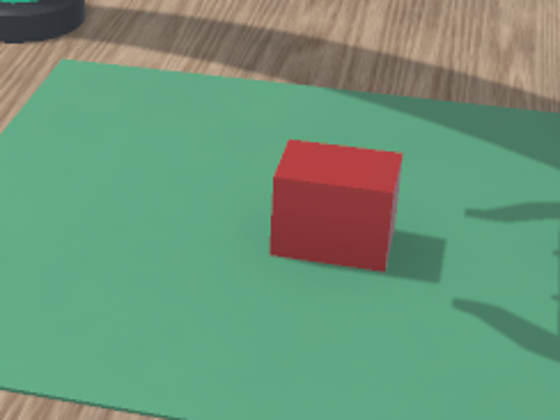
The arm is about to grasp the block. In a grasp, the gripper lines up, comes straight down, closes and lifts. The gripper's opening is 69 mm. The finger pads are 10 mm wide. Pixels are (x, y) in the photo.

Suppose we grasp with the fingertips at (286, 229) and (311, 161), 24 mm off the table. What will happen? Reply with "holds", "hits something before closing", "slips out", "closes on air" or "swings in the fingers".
holds
